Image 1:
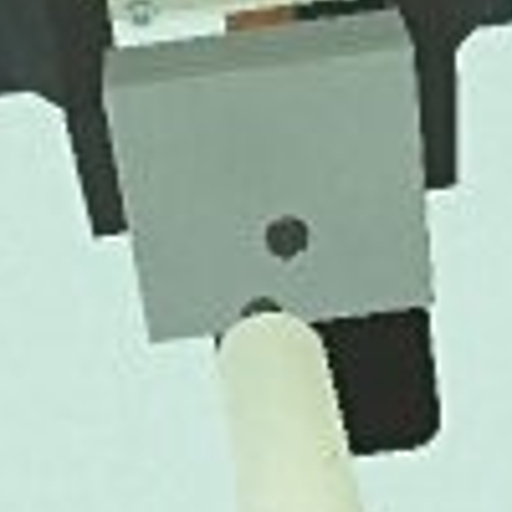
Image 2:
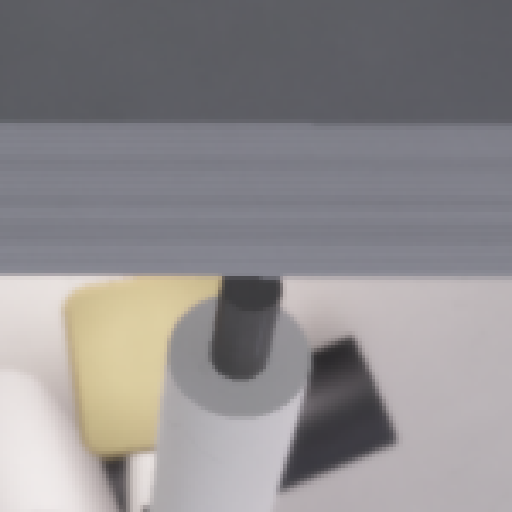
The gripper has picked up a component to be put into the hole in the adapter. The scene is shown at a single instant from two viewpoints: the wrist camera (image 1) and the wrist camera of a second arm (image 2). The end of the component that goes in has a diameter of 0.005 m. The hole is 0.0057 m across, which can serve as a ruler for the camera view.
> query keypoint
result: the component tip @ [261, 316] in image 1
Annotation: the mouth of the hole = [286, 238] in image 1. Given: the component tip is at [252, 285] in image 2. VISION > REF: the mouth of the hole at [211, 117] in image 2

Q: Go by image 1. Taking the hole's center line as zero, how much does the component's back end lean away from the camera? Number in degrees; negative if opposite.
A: +1.4
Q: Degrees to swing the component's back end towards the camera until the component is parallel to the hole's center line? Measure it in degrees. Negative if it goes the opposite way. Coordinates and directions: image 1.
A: +1.4
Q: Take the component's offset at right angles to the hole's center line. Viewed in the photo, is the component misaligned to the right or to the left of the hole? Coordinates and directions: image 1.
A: Left
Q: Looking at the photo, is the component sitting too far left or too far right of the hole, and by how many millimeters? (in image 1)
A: Too far left, 4.4 mm
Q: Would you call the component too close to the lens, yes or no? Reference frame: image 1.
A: Yes
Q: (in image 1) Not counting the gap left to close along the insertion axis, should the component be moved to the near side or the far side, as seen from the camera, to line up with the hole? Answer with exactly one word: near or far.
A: far
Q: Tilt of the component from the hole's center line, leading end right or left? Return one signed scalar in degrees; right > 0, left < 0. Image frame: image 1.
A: -1.9
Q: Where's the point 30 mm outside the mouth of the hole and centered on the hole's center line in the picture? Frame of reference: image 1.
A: [305, 349]
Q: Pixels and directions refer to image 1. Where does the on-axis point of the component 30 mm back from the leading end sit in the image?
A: [288, 456]
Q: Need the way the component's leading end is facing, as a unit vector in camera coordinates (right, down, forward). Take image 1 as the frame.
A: [-0.10, -0.54, 0.83]
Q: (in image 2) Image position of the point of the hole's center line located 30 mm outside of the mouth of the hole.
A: [192, 345]
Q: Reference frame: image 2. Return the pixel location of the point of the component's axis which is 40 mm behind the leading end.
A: [209, 505]
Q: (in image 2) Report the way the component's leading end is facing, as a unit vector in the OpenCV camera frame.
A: [0.03, -0.44, -0.90]
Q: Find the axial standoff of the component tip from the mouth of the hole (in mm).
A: 22.3 mm
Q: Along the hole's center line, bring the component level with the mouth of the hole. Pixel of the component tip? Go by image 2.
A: [277, 105]
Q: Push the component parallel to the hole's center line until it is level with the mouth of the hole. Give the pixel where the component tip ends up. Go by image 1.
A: [251, 236]
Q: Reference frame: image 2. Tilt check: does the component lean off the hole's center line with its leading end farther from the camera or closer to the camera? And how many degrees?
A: farther, 1.6 degrees
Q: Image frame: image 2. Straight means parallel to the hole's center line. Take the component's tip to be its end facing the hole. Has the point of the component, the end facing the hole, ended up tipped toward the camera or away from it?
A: Away from it
